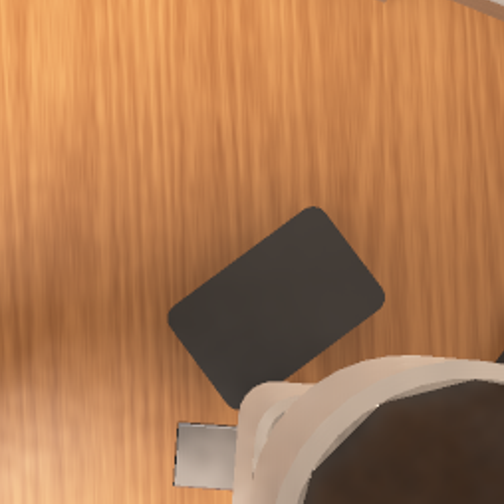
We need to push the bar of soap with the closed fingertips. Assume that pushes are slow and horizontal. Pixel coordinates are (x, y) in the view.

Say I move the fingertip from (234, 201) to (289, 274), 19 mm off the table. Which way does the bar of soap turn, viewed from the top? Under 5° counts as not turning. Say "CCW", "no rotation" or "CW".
CW
